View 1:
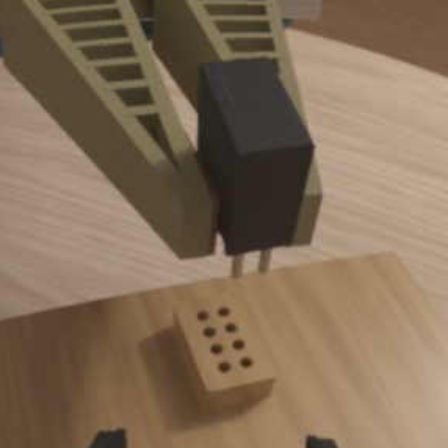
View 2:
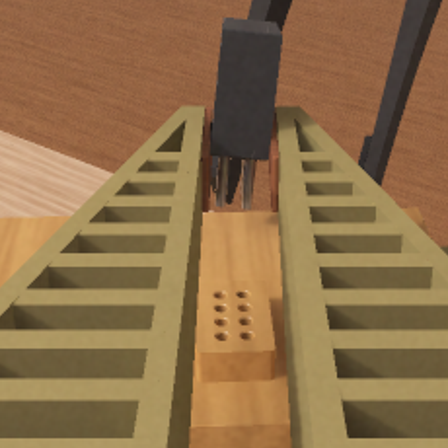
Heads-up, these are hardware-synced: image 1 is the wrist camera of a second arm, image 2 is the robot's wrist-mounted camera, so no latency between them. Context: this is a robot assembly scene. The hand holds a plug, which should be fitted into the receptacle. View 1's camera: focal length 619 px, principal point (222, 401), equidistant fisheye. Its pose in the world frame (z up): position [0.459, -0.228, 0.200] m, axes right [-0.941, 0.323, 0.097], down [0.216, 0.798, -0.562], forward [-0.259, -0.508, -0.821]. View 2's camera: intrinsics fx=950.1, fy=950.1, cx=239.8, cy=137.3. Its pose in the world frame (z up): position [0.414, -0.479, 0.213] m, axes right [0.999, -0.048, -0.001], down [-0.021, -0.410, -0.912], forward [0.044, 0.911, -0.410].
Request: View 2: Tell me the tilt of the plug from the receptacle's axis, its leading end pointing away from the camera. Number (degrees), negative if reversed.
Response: -11.2
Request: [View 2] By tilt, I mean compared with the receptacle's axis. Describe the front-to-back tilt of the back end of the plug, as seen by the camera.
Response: Leaning away from the camera
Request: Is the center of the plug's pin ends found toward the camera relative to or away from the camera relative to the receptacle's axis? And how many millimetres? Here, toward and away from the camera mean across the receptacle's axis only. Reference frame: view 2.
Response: Toward, 0.3 mm
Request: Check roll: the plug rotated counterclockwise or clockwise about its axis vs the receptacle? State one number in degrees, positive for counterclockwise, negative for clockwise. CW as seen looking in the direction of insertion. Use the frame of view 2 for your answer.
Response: -2.8
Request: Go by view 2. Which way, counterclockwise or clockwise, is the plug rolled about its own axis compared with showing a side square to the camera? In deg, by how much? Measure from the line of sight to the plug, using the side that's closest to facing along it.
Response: Counterclockwise, 1.9°
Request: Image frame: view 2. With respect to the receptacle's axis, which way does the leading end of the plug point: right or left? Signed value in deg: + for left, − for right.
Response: +6.2
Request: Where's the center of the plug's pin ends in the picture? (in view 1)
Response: (238, 239)
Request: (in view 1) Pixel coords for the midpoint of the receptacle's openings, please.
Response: (223, 338)
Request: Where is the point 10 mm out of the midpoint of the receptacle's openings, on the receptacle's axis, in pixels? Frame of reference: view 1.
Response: (228, 307)
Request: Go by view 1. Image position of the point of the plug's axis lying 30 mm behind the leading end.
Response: (251, 122)
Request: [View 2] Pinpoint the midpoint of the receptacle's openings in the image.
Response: (233, 314)
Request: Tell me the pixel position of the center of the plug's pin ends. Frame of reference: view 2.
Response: (232, 195)
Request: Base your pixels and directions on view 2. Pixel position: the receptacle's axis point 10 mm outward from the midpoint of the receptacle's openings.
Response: (233, 274)
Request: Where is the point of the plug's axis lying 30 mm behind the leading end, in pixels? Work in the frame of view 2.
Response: (248, 48)
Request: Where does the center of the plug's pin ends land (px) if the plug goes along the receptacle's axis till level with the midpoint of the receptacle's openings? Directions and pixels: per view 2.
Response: (233, 315)
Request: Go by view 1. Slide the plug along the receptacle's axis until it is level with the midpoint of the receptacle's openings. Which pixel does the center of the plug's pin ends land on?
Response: (223, 337)
